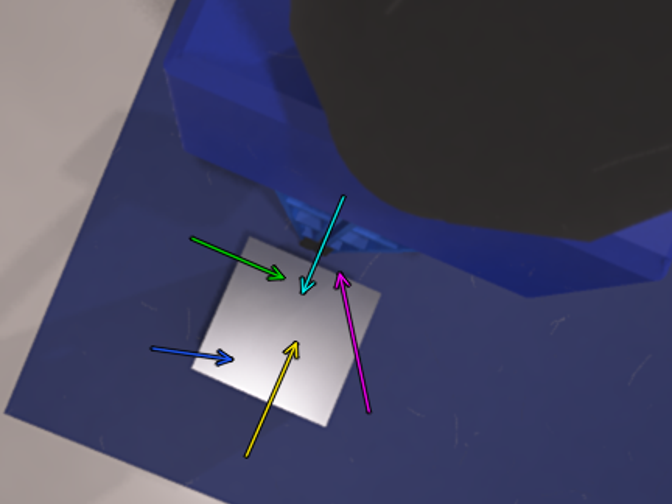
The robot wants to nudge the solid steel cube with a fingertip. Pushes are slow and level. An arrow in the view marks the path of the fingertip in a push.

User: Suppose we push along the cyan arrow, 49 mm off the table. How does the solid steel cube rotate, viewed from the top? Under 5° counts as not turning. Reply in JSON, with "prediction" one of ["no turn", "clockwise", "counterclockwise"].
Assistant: {"prediction": "no turn"}
